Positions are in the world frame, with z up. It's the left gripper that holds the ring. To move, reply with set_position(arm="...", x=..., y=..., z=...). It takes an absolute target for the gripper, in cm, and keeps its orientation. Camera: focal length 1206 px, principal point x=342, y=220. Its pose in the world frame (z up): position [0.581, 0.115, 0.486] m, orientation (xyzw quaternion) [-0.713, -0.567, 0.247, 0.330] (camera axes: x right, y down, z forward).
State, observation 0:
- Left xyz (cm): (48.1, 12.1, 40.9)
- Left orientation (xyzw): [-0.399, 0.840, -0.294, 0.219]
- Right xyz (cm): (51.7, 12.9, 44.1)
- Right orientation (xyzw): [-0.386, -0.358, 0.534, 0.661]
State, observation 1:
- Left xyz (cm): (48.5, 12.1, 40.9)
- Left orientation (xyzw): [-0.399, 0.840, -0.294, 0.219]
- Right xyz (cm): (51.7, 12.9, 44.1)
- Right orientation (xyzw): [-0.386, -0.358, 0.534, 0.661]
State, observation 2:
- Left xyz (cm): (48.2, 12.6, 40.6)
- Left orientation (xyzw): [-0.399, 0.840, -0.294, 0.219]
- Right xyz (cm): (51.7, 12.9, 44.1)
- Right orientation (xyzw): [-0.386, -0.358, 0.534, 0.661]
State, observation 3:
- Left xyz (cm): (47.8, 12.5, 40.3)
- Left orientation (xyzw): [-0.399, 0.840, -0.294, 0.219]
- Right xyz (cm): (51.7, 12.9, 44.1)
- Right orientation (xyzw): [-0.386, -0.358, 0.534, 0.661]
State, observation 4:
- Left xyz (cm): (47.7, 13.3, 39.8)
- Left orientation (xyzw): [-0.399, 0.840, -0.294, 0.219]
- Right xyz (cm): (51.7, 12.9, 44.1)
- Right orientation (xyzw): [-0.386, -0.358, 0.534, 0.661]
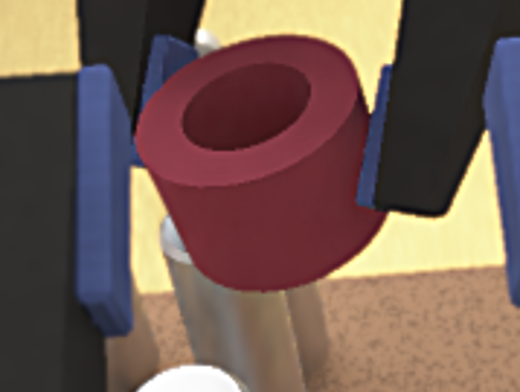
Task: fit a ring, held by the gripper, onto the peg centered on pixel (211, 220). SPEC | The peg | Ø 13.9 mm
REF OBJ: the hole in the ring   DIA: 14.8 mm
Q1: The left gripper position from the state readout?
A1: (47.7, 13.3, 39.8)
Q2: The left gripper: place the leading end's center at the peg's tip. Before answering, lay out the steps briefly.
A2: Now at (47.7, 13.3, 39.8)
Move by (-0.6, -0.9, -0.5)
x: 47.7 - 0.6 = 47.1
y: 13.3 - 0.9 = 12.4
z: 39.8 - 0.5 = 39.3
Final answer: set_position(arm="left", x=47.1, y=12.4, z=39.3)
